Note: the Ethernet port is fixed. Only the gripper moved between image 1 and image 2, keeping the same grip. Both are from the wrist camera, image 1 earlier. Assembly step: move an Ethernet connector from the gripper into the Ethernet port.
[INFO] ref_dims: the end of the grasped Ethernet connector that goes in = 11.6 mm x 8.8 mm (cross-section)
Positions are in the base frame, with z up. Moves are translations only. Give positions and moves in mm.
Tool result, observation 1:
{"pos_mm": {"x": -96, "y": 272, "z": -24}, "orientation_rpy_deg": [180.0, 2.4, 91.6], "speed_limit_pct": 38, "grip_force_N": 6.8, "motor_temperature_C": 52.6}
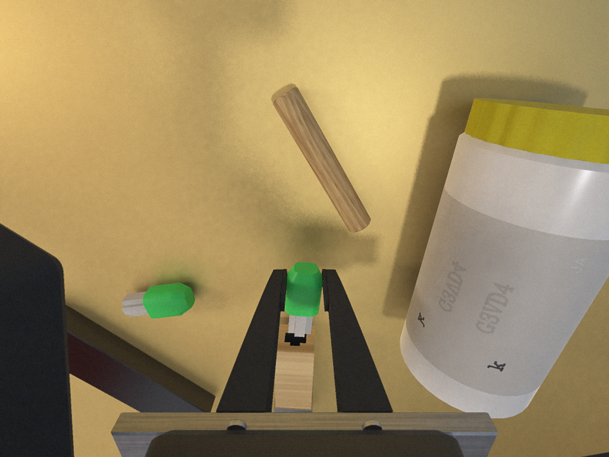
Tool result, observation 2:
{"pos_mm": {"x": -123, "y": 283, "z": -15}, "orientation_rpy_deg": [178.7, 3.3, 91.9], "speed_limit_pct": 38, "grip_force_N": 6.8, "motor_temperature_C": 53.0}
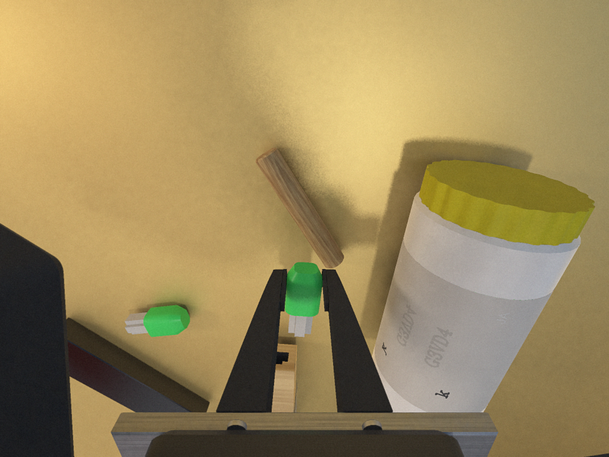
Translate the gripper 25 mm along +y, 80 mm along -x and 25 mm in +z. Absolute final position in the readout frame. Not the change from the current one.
{"x": -203, "y": 308, "z": 10}

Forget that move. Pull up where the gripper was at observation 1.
{"x": -96, "y": 272, "z": -24}

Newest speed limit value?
38%
